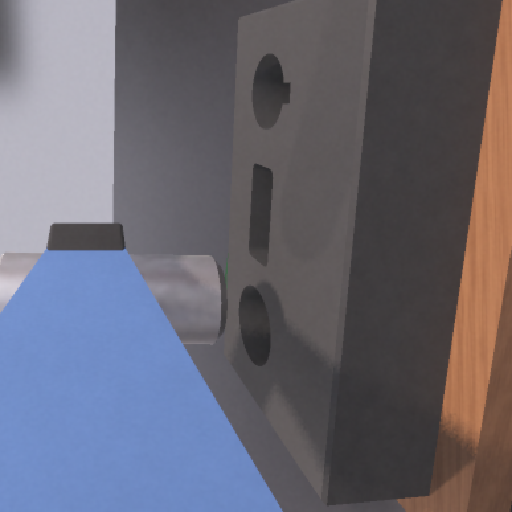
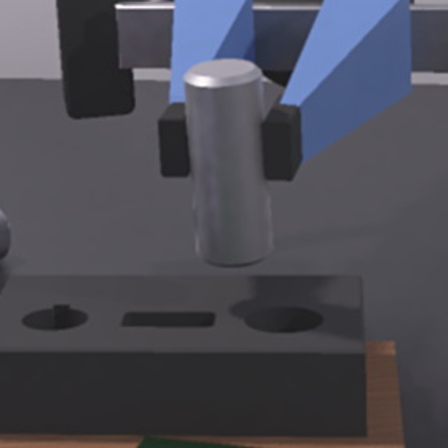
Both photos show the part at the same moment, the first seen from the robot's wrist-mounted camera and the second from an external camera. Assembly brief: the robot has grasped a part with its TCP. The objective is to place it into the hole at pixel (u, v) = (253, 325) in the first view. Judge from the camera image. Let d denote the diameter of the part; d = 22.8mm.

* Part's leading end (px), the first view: (217, 299)
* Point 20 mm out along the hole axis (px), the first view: (187, 329)
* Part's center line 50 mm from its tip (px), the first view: (27, 296)
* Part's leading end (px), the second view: (235, 255)
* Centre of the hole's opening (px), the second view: (283, 319)
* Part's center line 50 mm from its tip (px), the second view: (223, 94)
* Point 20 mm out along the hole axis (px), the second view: (282, 253)
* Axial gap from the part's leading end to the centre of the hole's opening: 15.6 mm
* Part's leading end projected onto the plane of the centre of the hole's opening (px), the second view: (236, 305)
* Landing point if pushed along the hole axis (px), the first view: (274, 296)
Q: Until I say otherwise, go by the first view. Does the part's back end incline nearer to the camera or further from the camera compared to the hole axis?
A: Further
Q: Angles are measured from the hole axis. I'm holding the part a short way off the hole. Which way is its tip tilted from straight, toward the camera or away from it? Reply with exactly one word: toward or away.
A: toward
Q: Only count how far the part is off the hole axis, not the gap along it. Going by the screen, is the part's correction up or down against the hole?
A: The correction is down on the screen.
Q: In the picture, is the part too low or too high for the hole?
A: It's too high in the picture.
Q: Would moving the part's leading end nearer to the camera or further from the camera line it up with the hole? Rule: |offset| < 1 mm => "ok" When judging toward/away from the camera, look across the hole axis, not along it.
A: Further
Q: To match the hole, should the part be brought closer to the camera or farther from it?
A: Farther
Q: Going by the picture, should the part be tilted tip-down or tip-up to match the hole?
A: tip-up
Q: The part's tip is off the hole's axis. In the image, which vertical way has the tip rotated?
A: Down
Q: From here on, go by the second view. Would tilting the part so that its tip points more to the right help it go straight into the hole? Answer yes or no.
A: no
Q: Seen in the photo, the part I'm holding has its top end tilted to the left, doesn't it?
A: Yes
